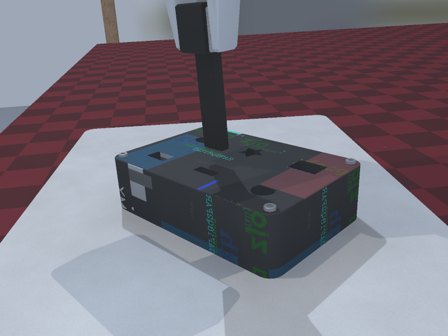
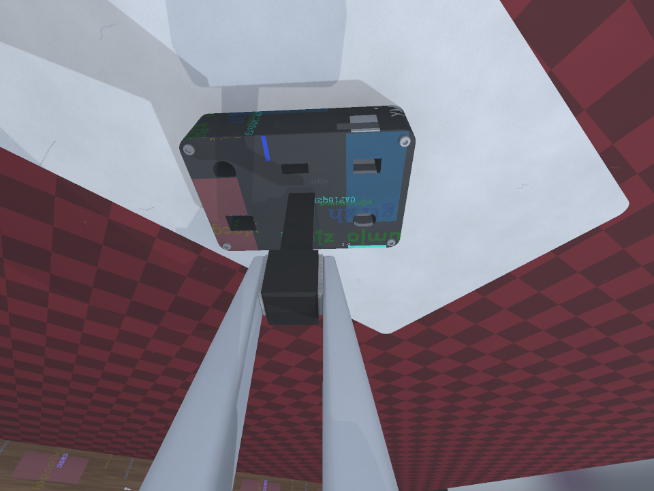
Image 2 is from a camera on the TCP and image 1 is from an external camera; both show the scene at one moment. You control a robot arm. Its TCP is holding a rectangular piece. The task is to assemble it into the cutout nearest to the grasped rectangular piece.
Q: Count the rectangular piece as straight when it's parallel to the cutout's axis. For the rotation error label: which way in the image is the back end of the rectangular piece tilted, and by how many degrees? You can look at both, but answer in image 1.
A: Left, 2.2°
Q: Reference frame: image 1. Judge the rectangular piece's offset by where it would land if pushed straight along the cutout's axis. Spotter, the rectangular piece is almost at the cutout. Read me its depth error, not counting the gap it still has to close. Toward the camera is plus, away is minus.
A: -10.1 mm
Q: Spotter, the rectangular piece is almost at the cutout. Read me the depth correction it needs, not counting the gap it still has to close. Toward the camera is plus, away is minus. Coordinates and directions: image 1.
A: +10.1 mm
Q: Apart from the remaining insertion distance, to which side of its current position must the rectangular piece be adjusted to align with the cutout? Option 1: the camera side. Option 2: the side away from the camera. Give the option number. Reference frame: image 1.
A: 1
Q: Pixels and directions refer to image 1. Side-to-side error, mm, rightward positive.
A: 6.0 mm
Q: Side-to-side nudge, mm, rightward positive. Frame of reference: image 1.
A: -6.0 mm
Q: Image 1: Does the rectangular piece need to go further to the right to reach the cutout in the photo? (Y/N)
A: N
